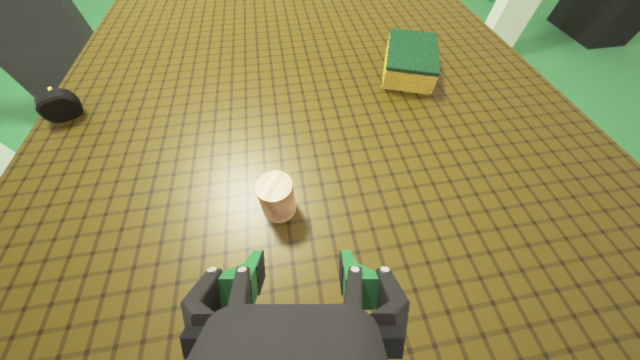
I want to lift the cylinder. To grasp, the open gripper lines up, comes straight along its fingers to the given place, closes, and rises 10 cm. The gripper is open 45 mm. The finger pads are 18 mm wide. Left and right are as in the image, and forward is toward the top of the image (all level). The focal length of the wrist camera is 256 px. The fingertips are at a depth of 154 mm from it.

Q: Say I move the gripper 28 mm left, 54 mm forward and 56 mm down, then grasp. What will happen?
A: The fingers miss it, and close on air.
